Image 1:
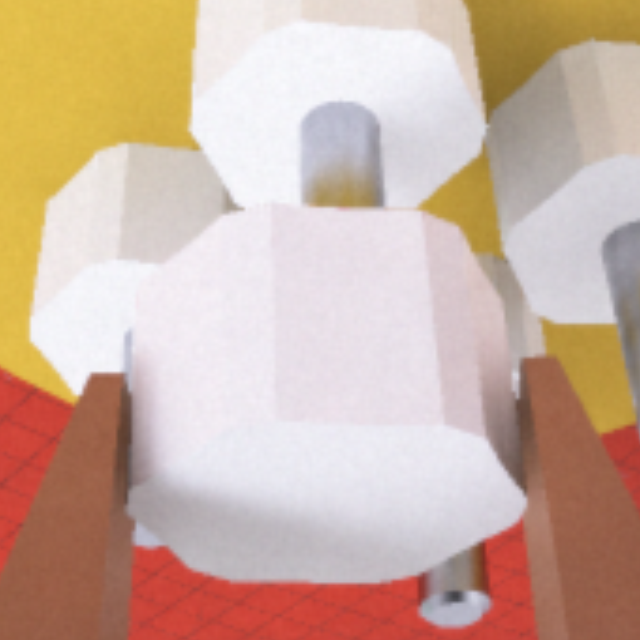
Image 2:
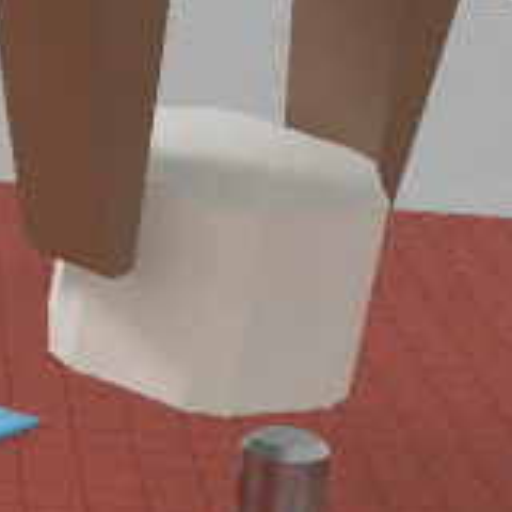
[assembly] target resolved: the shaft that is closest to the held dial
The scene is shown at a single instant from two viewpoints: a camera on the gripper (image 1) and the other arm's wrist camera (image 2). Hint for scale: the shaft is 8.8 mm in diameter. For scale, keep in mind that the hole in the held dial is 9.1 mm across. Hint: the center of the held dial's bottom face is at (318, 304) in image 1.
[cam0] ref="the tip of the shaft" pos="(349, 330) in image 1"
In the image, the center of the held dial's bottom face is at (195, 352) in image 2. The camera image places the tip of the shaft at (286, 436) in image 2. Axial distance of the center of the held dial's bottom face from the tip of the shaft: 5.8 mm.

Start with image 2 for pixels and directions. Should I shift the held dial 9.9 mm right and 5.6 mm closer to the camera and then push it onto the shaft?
No. Swing the held dial's rear end 5° left and 4° farther from the camera, pivoting on its leading end. Then make that move, and push it straight on.
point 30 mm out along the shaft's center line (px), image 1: (363, 599)
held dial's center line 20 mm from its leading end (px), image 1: (328, 504)
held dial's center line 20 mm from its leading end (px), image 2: (233, 164)
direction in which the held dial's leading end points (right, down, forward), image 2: [-0.18, 0.94, 0.30]
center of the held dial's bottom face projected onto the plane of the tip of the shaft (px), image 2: (189, 408)
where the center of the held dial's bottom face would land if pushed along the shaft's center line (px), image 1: (317, 256)
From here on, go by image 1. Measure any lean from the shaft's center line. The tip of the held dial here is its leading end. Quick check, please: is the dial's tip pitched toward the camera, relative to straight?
Yes
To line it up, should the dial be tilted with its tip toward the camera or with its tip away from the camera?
Tilt it 7° with its tip away from the camera.
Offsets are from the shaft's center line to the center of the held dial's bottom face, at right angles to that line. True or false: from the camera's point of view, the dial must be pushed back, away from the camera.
True
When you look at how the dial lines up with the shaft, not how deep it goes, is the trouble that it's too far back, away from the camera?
No
